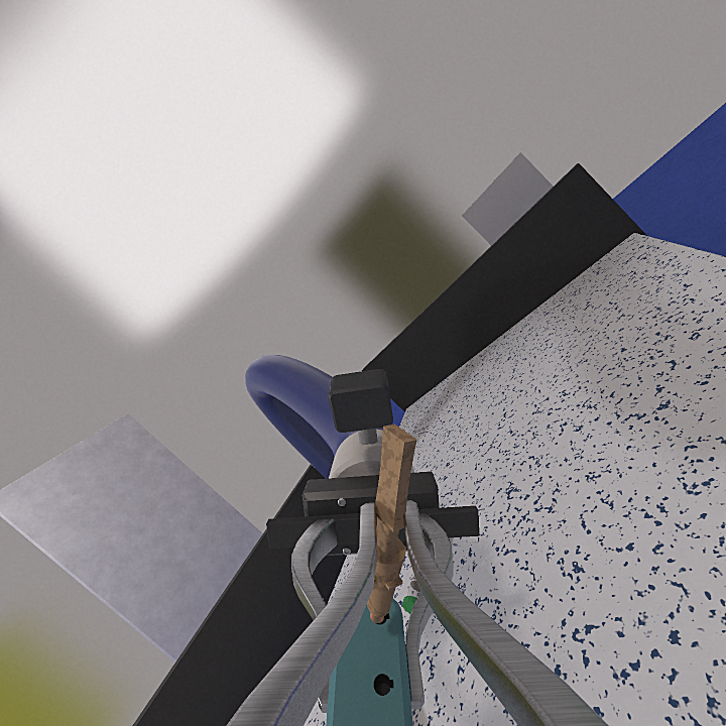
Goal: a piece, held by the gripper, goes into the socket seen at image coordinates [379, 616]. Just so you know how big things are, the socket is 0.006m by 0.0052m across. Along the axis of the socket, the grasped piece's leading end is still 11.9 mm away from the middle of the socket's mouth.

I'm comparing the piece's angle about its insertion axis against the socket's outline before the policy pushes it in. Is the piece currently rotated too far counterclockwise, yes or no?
Yes.
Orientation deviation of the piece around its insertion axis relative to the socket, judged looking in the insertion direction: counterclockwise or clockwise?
counterclockwise
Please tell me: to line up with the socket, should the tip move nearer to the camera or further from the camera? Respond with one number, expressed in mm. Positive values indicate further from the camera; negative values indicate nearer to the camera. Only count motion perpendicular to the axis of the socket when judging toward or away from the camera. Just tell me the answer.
7.4
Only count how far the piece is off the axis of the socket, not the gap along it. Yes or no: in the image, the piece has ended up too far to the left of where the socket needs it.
Yes
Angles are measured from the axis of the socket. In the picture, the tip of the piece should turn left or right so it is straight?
right
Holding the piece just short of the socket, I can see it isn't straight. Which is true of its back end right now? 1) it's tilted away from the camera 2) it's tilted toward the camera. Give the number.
1
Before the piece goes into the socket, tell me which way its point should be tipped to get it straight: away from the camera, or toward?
Away
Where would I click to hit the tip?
(376, 616)
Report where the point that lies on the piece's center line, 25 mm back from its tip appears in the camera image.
(384, 555)
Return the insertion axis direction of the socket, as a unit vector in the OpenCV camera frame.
[0.09, 0.93, 0.36]
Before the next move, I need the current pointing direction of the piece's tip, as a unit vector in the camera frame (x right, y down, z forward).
[-0.08, 0.96, 0.26]
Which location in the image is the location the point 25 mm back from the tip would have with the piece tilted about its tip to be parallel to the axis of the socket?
(370, 563)
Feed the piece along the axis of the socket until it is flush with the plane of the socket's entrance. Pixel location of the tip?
(379, 639)
